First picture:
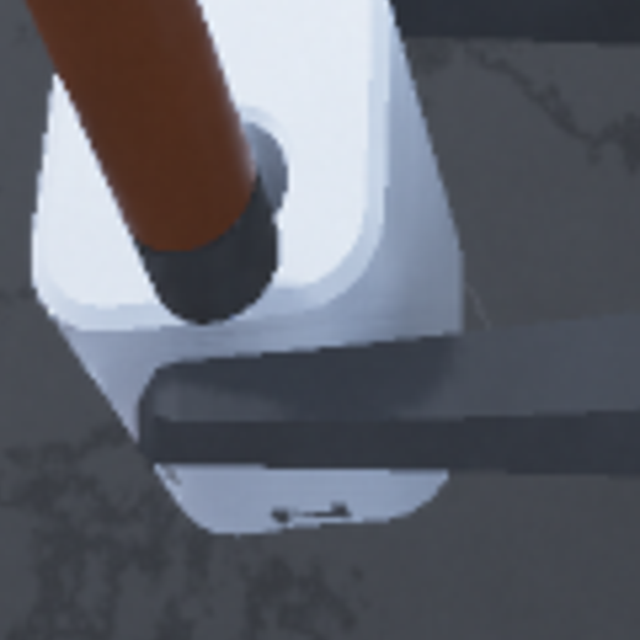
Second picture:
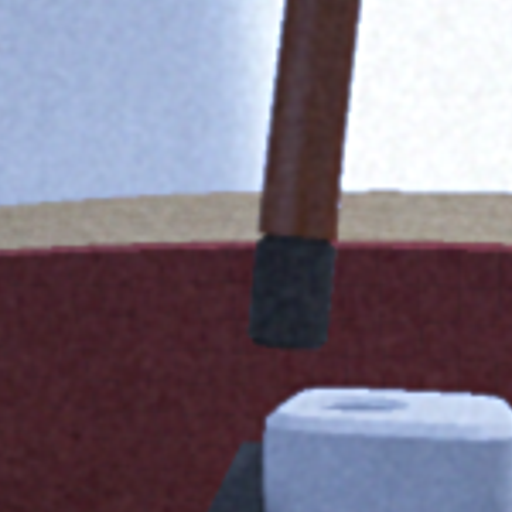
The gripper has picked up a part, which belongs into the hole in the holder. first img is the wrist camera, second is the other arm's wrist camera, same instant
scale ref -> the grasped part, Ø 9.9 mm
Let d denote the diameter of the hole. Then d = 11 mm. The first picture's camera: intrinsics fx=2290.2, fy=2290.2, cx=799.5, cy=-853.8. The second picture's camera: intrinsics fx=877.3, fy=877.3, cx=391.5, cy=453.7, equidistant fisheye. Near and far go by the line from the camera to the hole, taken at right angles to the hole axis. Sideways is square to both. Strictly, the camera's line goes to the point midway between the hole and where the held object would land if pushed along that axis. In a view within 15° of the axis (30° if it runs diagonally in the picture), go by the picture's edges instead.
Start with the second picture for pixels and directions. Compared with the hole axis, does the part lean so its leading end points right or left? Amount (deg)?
Left, 4°
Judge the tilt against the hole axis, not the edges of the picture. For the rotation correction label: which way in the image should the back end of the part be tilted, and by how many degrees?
Left, 4°
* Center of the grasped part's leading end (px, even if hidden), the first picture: (218, 263)
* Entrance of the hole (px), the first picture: (219, 181)
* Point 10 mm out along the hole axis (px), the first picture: (196, 133)
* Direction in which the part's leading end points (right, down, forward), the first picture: [0.00, 0.75, 0.66]
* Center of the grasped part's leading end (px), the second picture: (286, 346)
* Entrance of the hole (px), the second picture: (358, 403)
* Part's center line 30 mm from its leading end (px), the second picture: (310, 106)
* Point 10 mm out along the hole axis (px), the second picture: (361, 324)
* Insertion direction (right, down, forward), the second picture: [-0.04, 0.98, 0.20]
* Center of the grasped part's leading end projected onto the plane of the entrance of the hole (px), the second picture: (285, 402)
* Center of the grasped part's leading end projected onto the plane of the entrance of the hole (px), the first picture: (234, 294)
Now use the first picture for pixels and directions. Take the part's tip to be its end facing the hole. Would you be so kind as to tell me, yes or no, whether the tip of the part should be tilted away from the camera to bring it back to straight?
Yes
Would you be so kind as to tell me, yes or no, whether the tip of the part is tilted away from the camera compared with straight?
No
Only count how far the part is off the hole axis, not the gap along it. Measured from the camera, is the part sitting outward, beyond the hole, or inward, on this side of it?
Inward
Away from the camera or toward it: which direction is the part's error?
Toward the camera.
